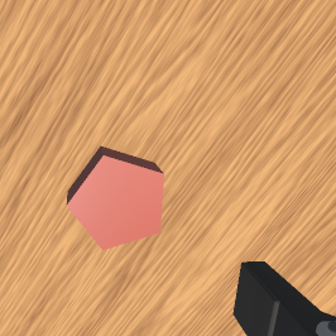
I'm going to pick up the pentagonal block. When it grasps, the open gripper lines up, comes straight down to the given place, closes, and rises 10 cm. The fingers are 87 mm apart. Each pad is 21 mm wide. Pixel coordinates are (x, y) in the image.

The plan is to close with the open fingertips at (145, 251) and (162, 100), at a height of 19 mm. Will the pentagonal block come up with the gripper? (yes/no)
yes
